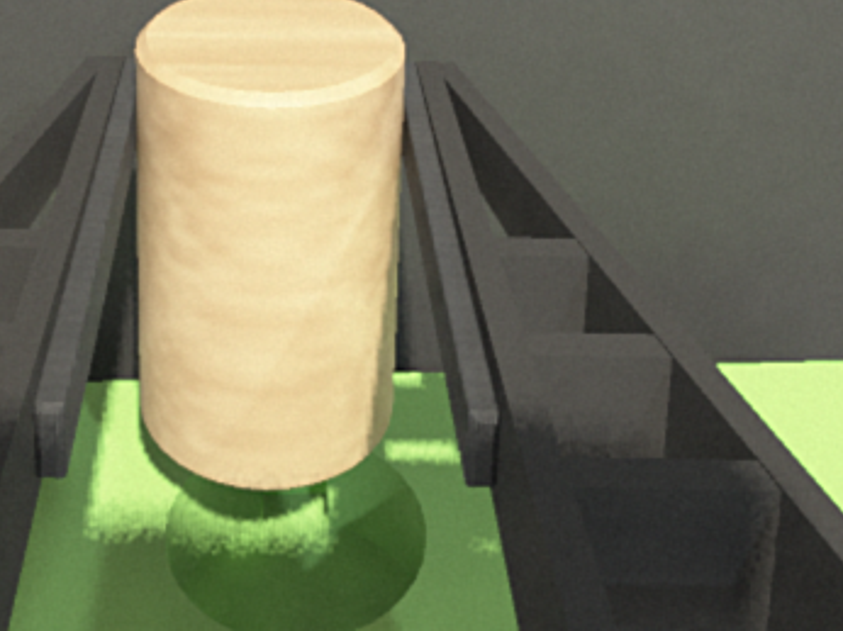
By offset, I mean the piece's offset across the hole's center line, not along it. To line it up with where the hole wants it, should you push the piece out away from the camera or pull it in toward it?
Pull in
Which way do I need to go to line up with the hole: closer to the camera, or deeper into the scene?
Closer to the camera.
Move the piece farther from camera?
No
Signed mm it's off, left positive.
1.9 mm
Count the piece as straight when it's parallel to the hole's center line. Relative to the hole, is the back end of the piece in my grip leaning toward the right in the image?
Yes
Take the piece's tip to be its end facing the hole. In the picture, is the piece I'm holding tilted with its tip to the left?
Yes
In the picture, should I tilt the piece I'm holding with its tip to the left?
No
